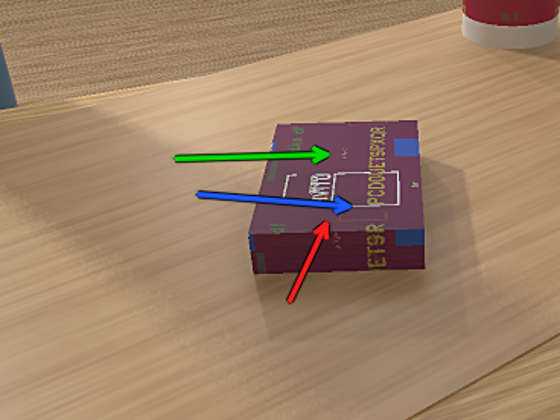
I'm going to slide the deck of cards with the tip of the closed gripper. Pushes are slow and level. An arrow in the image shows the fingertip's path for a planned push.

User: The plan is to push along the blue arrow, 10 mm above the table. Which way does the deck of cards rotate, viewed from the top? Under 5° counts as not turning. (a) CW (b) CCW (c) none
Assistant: b

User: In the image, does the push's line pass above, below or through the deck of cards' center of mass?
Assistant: Below it

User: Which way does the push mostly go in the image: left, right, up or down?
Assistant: right
